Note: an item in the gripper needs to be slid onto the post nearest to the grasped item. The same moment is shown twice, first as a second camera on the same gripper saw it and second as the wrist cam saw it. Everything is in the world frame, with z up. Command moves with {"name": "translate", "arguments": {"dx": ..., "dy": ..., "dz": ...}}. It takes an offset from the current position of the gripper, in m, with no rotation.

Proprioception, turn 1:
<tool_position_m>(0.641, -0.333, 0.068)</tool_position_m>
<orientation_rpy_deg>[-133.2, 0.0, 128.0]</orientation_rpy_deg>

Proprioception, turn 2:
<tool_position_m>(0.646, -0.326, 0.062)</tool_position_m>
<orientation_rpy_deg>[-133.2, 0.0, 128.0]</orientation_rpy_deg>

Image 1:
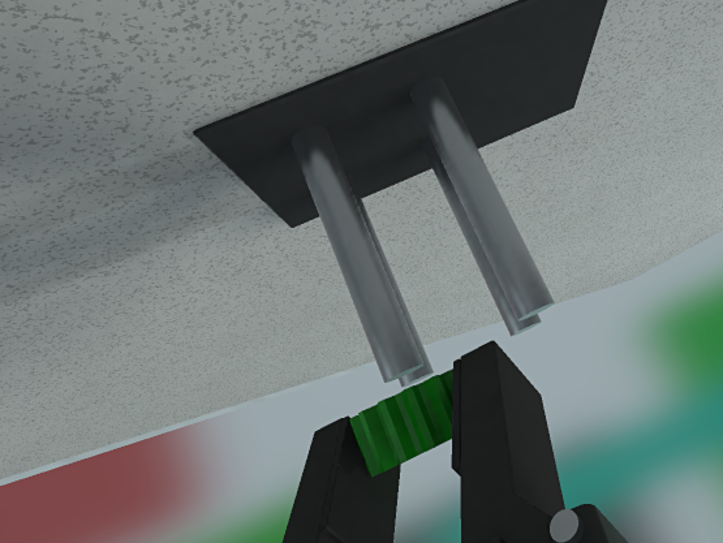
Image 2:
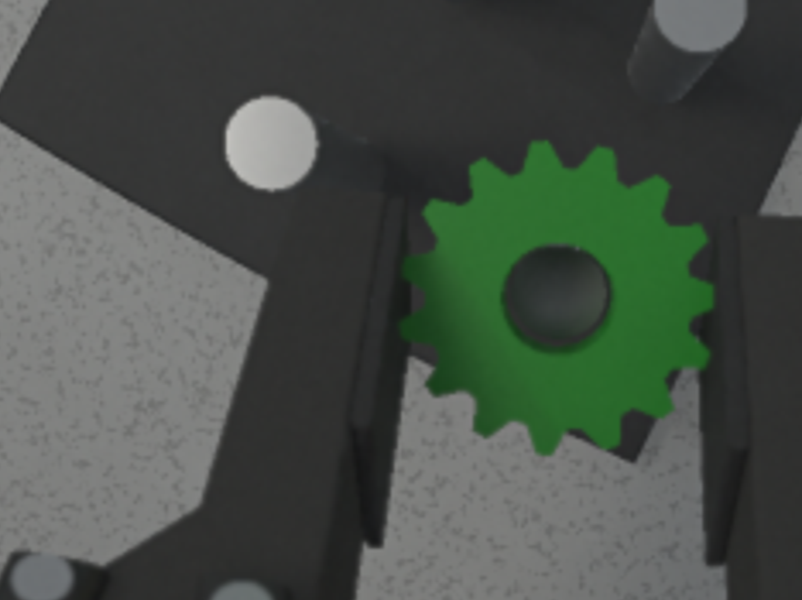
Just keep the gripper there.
{"name": "translate", "arguments": {"dx": 0.000, "dy": 0.000, "dz": 0.000}}
